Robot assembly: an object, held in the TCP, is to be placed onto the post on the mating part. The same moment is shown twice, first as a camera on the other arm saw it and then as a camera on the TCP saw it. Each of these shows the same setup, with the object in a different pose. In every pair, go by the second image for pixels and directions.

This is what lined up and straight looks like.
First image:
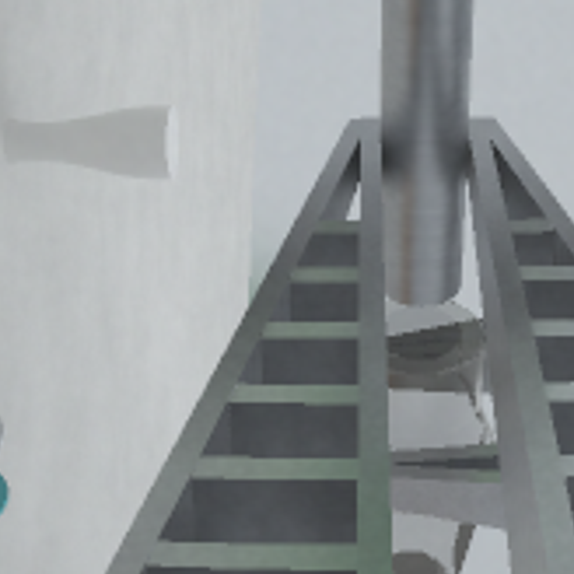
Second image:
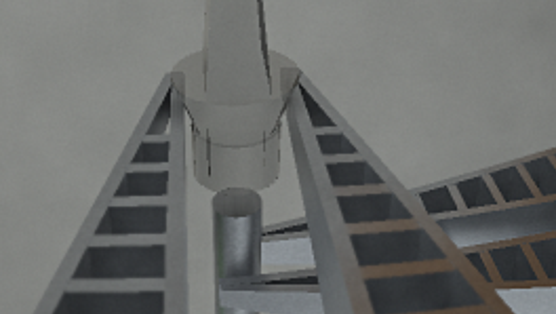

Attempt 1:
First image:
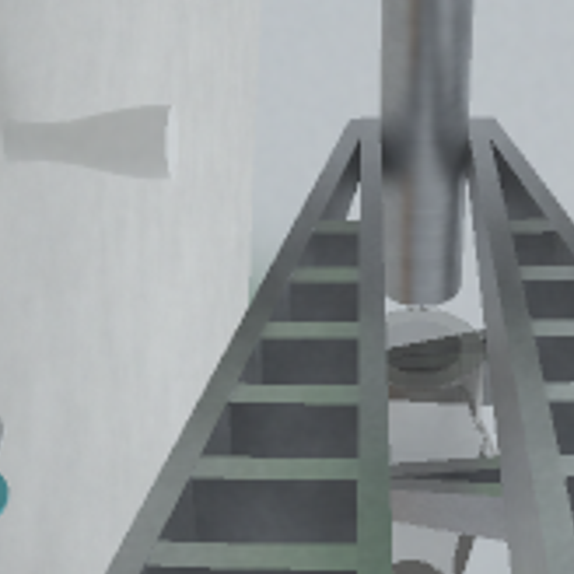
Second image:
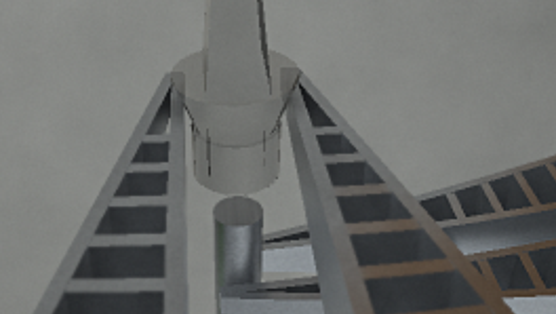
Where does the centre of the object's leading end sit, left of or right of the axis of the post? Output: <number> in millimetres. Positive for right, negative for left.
0
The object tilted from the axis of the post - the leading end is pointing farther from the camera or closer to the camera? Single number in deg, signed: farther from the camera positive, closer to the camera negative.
0
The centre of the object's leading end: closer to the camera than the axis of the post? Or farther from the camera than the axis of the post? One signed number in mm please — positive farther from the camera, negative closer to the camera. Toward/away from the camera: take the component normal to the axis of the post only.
0
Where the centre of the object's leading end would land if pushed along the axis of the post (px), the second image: [236, 211]
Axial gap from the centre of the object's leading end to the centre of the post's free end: 10 mm

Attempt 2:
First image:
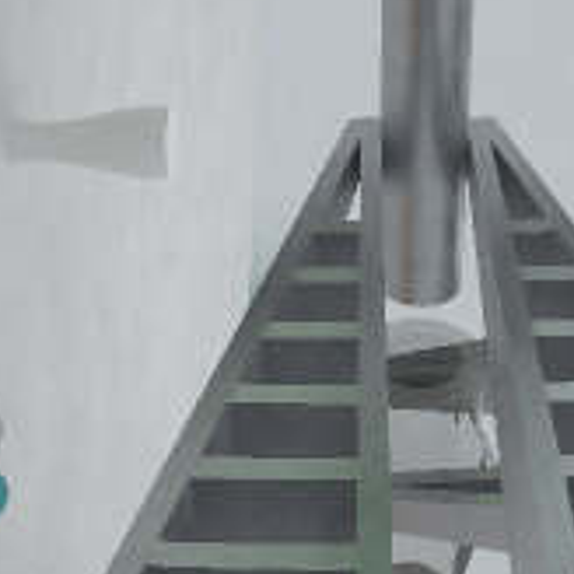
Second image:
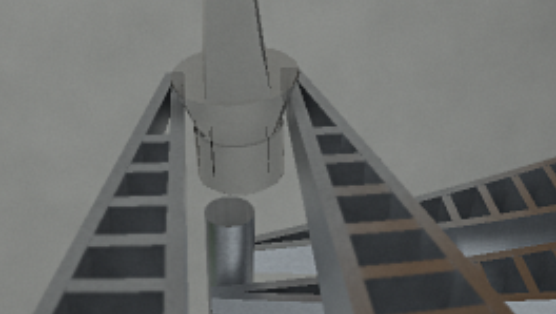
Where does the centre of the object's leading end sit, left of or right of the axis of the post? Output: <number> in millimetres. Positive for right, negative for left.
2
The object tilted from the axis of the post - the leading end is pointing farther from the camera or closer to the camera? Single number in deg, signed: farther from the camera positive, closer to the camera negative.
0
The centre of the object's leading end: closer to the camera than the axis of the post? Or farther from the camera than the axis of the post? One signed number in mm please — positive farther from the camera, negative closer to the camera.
0
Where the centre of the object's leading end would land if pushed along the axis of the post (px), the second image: [241, 211]
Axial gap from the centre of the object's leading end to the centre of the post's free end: 10 mm

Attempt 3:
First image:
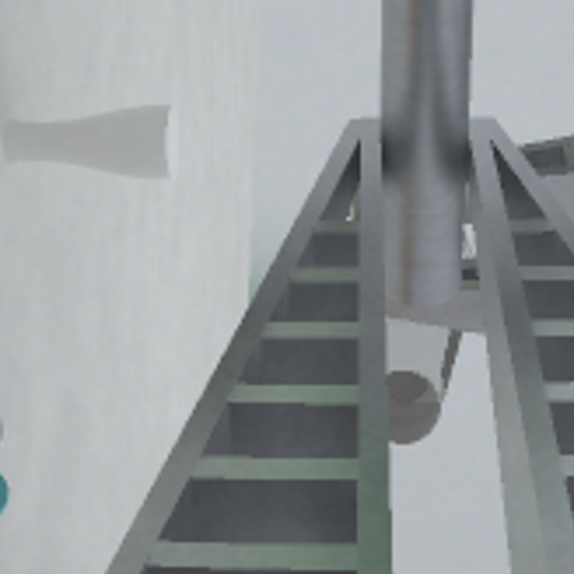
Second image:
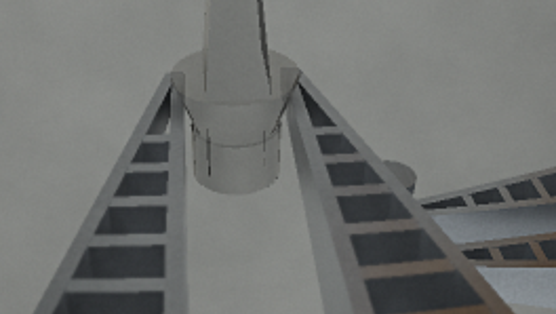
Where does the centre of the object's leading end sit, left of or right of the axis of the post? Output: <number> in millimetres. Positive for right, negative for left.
-30
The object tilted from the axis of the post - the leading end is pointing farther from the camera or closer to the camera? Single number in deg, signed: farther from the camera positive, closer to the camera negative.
1
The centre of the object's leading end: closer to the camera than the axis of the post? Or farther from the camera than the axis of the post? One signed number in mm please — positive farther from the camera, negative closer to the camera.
-6
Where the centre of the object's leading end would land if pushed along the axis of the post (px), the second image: [236, 173]
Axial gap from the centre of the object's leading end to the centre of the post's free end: 1 mm

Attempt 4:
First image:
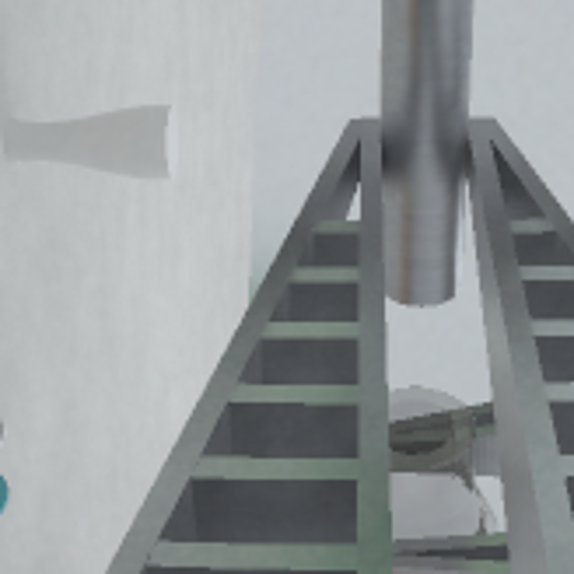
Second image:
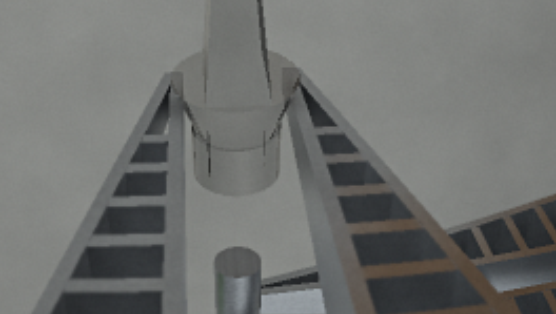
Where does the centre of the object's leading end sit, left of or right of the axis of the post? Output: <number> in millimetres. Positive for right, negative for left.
0
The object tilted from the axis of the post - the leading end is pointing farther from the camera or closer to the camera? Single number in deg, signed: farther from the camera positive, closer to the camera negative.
3
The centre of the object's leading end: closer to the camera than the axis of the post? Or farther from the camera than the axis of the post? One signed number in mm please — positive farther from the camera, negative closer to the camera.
0
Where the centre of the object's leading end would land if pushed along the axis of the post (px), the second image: [237, 261]
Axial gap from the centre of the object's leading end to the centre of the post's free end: 23 mm

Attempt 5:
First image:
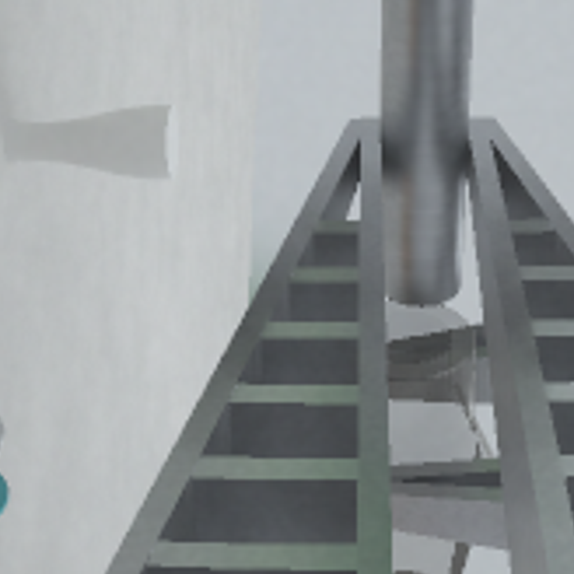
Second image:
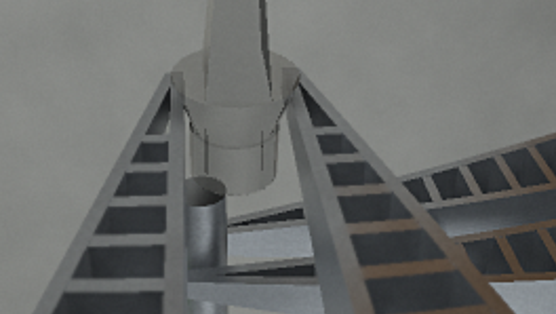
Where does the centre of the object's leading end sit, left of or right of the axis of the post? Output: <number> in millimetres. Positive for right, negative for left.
6
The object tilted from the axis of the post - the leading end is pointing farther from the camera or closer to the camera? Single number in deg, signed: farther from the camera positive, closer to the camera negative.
1
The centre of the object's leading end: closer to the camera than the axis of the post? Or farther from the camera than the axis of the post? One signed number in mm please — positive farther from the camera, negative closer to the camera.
2
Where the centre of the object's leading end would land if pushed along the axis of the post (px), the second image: [233, 184]
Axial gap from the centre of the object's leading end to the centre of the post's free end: 3 mm
